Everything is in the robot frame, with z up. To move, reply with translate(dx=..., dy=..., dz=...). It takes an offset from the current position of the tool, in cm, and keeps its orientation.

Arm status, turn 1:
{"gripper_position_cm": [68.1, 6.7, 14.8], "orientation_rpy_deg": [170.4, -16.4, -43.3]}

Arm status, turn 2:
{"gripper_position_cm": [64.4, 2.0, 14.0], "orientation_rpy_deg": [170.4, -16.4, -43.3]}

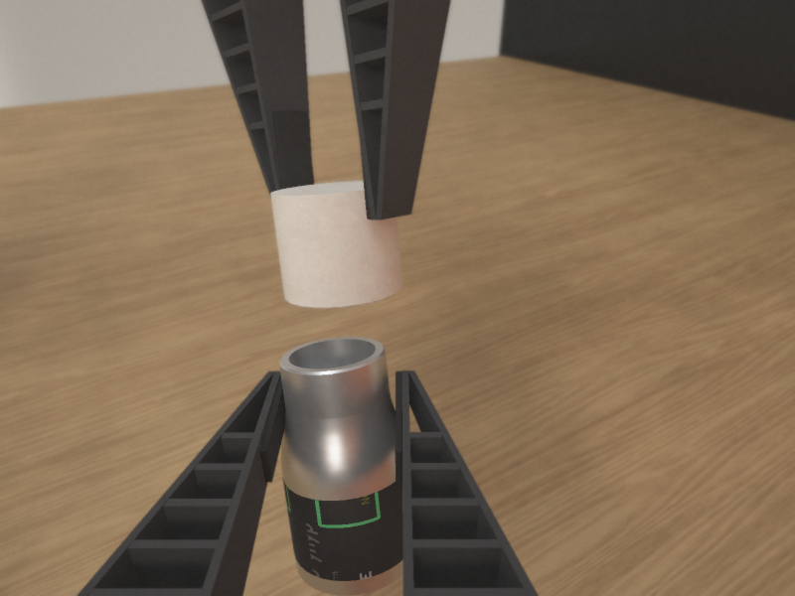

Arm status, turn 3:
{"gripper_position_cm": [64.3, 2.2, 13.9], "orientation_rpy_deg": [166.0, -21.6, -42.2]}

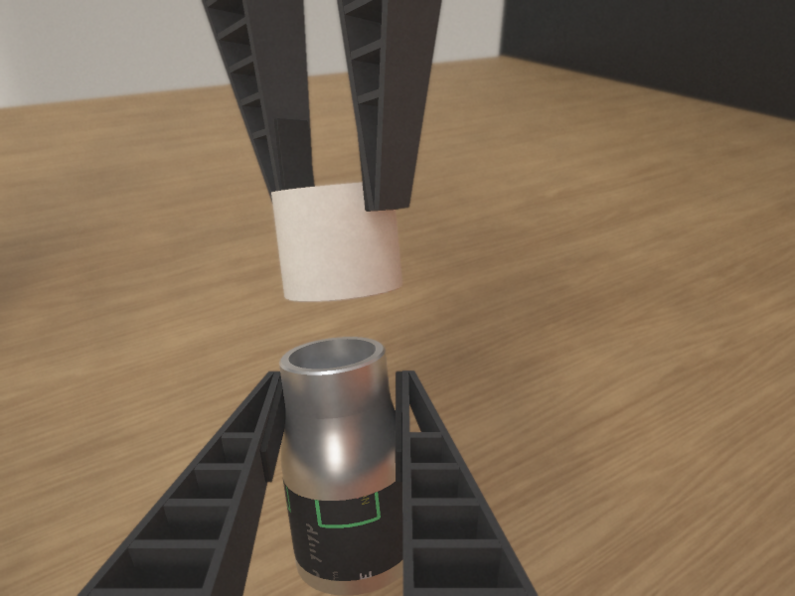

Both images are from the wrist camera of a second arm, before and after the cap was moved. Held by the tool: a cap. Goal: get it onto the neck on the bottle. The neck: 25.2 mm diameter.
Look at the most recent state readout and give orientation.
[166.0, -21.6, -42.2]
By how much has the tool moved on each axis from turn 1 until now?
[-3.8, -4.5, -0.9]
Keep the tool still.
translate(dx=0.0, dy=0.0, dz=0.0)
